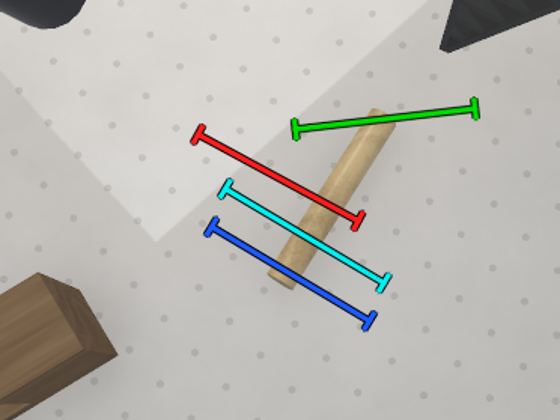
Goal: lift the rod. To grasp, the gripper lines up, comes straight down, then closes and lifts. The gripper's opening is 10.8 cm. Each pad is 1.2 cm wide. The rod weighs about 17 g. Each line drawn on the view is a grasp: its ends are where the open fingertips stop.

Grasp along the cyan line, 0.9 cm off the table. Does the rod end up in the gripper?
Yes
